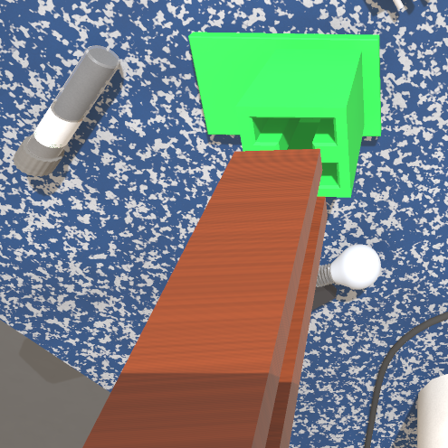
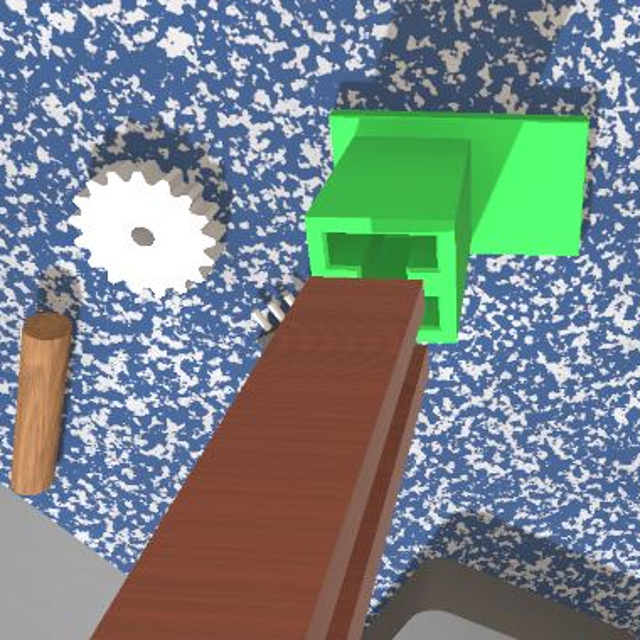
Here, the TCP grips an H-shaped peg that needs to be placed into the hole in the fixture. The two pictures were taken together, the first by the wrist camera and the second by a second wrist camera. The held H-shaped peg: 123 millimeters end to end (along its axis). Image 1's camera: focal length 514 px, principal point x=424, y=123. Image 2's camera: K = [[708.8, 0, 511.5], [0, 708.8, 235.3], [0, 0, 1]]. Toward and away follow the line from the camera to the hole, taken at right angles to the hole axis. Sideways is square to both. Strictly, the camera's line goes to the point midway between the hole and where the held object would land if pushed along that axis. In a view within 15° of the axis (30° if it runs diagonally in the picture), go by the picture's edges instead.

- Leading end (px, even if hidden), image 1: x=283, y=182
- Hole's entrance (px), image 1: x=296, y=154
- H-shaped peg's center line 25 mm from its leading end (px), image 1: x=268, y=229
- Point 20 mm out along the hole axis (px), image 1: x=284, y=184
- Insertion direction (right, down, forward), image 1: [-0.02, -0.47, 0.88]
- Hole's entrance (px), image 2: x=384, y=282
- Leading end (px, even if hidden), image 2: x=372, y=322
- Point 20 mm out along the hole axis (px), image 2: x=370, y=324
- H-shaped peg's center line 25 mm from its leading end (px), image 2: x=345, y=388
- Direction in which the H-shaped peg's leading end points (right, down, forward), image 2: [0.06, -0.47, 0.88]
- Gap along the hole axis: 19.1 mm
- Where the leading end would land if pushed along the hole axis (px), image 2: x=385, y=282
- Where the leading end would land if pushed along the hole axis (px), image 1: x=295, y=154
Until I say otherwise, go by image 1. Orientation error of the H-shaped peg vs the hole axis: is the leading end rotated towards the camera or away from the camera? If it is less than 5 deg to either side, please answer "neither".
neither
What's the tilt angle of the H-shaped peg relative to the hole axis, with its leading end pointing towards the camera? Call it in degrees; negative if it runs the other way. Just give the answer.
-1
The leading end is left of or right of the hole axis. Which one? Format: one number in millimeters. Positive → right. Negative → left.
-0.4
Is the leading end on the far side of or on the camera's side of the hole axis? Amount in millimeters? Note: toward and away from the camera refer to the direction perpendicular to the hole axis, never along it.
0.2 mm to the far side
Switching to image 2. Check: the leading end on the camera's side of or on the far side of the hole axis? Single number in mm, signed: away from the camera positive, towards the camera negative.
-0.2
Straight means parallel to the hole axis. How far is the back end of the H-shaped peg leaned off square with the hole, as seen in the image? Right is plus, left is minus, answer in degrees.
-2°
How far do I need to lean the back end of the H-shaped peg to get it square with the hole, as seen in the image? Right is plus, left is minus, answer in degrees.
2°
